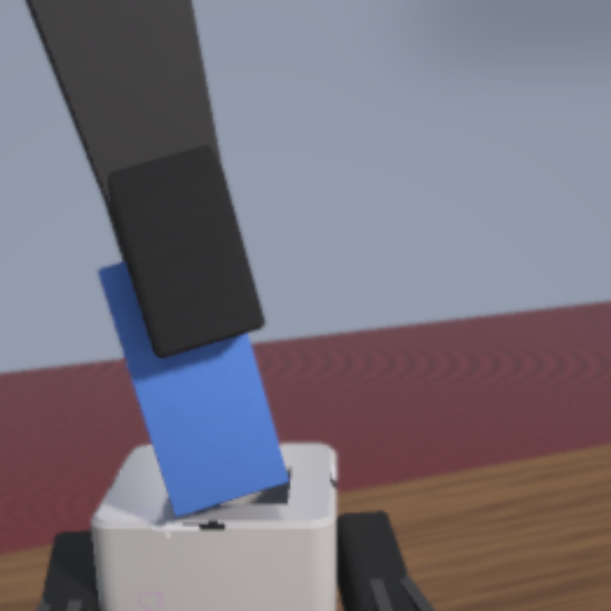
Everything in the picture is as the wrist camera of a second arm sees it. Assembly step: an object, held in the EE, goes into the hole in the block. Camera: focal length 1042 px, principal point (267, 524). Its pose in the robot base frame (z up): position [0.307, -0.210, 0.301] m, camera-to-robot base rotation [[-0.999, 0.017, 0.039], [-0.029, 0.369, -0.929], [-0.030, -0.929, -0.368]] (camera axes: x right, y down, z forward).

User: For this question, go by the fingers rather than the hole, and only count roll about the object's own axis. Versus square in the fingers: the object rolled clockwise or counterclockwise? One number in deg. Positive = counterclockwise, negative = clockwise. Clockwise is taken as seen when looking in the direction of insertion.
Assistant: 1
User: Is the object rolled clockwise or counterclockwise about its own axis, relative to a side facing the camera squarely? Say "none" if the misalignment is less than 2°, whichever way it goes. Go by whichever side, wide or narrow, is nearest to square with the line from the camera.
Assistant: counterclockwise
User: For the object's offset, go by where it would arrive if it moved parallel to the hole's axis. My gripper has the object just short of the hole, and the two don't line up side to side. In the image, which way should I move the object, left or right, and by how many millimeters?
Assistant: Right, 1.5 mm
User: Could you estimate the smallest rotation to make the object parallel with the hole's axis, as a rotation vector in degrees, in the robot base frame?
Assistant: [-5, -14, 0]
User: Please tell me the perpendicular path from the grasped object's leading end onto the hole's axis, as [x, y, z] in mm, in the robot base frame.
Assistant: [-0.9, -8.8, 0.1]
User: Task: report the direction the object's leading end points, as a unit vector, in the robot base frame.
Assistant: [-0.24, 0.08, -0.97]
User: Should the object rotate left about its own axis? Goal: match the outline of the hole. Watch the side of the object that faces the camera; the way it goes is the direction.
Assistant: yes
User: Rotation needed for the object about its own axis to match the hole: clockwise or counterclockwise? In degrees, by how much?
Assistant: clockwise, 14°
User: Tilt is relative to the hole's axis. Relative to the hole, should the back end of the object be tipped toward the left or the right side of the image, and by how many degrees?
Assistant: Toward the right side, 14 degrees
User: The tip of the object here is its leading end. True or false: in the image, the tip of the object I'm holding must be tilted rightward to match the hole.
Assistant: False
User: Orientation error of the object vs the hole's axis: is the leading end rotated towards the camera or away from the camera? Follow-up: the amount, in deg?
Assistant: towards, 6°
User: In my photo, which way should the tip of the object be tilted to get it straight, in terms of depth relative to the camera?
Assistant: Away from the camera
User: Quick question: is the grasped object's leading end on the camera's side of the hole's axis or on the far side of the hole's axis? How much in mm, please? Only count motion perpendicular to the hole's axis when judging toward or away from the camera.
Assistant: camera's side, 8.7 mm
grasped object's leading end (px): (225, 488)
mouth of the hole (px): (236, 484)
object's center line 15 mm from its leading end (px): (193, 382)
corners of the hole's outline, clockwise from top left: (190, 467), (292, 467), (287, 503), (175, 504)
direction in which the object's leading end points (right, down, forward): [0.27, 0.92, 0.27]
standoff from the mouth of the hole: 2.7 mm
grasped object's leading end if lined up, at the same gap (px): (235, 467)
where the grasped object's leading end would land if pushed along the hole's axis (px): (226, 507)
